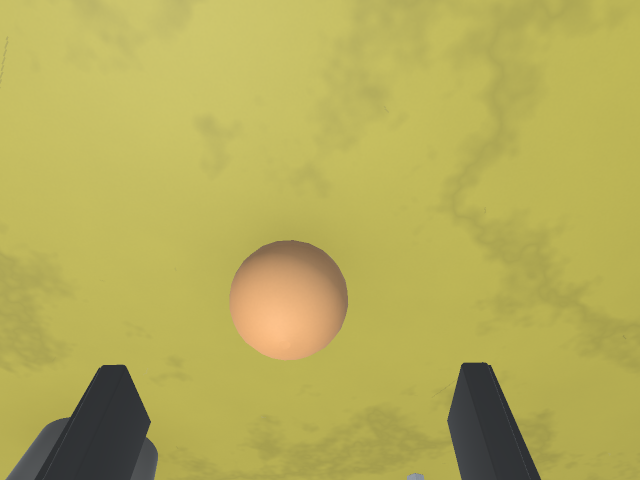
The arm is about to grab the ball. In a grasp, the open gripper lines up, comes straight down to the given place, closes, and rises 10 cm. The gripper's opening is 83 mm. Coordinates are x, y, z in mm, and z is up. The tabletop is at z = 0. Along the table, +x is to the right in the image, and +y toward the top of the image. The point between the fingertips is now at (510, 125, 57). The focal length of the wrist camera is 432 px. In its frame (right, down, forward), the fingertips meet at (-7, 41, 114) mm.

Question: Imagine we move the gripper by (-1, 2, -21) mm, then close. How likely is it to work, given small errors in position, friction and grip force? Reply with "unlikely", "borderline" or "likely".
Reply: unlikely

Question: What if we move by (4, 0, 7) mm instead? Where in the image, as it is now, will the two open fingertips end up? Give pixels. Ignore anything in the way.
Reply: (145, 417) and (474, 416)

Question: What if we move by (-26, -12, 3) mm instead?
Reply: (54, 427) and (353, 426)
